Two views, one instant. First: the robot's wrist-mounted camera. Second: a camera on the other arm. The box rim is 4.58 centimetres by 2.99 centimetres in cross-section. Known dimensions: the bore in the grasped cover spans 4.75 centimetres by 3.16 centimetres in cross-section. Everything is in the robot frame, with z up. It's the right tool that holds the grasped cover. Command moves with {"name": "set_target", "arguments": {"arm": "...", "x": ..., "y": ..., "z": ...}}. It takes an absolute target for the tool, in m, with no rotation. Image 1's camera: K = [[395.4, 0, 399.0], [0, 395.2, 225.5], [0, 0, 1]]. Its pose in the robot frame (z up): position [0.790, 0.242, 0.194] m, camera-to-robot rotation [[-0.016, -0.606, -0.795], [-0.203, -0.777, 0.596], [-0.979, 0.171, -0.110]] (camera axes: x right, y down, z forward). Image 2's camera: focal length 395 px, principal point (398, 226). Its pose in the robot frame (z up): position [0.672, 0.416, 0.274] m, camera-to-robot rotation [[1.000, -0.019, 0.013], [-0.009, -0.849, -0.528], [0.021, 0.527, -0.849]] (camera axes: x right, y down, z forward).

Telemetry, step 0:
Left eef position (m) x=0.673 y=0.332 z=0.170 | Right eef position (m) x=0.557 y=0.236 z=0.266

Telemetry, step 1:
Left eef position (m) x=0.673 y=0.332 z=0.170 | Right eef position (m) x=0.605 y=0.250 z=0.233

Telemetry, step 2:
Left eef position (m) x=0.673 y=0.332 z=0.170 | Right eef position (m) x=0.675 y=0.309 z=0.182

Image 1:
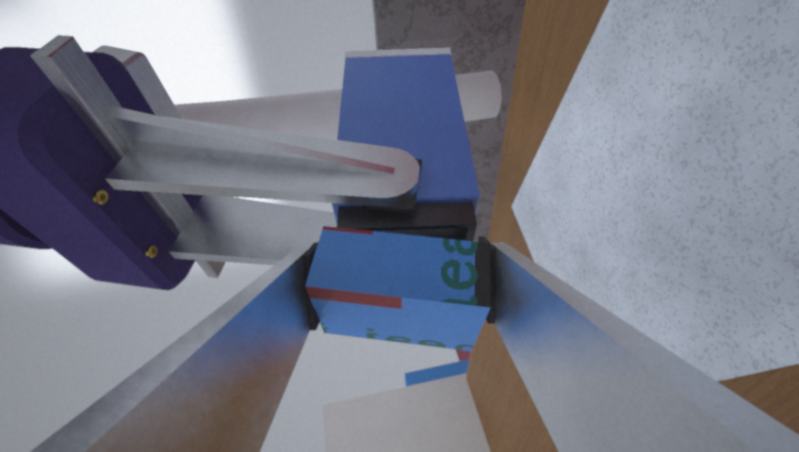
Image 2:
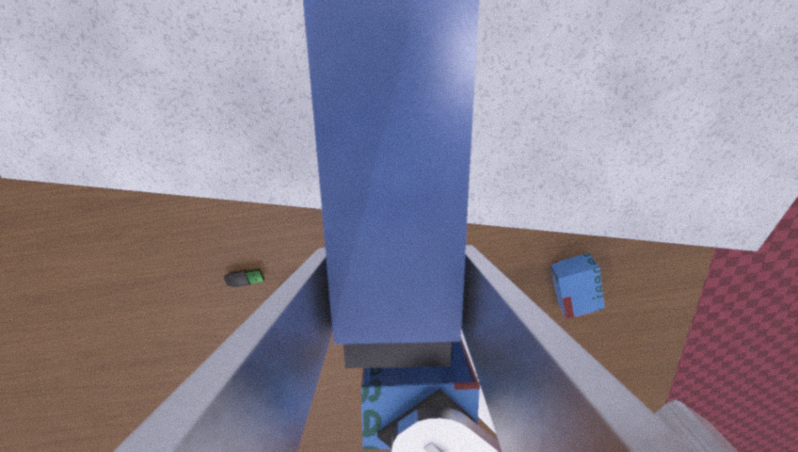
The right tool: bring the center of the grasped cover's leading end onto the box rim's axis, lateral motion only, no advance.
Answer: {"name": "set_target", "arguments": {"arm": "right", "x": 0.669, "y": 0.309, "z": 0.181}}

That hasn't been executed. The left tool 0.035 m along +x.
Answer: {"name": "set_target", "arguments": {"arm": "left", "x": 0.708, "y": 0.332, "z": 0.170}}
